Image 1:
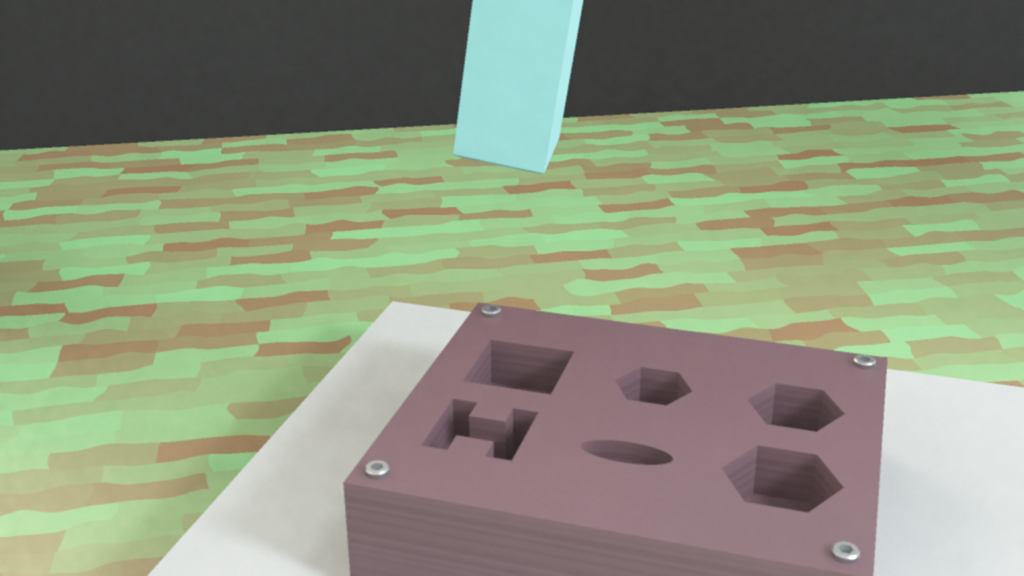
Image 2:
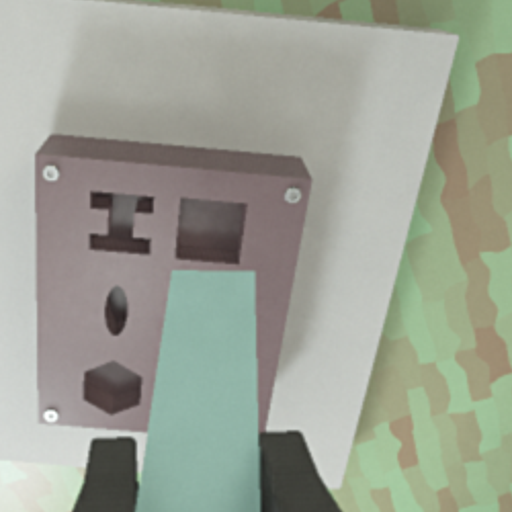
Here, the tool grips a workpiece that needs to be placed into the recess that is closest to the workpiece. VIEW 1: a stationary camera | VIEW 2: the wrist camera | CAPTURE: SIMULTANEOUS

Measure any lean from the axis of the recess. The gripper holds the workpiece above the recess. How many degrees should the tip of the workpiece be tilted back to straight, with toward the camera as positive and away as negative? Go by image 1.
+5°

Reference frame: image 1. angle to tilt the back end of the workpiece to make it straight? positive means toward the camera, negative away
-5°

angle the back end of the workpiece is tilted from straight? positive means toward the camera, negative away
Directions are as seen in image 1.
+5°

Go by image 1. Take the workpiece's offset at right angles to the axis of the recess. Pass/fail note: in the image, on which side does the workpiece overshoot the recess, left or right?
Left

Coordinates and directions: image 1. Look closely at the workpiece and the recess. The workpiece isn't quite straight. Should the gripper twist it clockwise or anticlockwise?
clockwise

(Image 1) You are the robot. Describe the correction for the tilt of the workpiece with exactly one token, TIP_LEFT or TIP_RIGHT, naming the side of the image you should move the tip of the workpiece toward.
TIP_RIGHT

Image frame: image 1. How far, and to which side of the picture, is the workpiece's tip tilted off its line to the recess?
8° to the left

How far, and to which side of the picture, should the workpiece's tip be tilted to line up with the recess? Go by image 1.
8° to the right
